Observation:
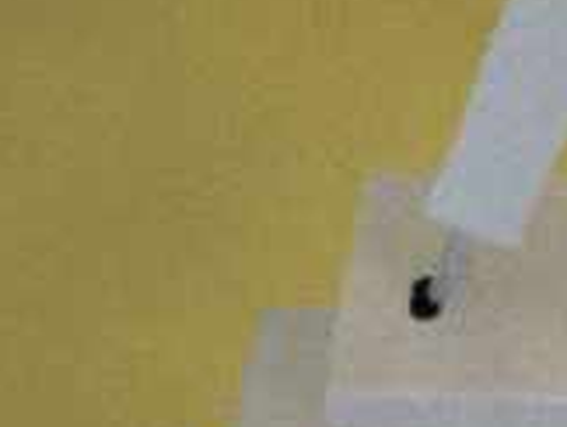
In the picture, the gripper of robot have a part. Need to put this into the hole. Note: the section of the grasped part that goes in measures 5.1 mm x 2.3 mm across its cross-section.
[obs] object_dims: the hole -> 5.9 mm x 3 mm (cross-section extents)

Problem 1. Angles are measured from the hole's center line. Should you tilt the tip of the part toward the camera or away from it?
toward
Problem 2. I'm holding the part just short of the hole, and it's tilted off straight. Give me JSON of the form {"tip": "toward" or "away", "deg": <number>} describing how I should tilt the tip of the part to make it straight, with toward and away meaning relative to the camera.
{"tip": "toward", "deg": 6.1}
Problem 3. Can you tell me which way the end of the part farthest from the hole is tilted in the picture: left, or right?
Right
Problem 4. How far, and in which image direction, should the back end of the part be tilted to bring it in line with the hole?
17.0° to the left
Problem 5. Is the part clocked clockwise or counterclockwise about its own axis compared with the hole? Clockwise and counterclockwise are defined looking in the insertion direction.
Clockwise
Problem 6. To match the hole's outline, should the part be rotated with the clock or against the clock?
against
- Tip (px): x=443, y=285
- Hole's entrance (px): x=426, y=298
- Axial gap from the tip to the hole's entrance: 1.2 mm
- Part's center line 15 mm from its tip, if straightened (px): x=437, y=154
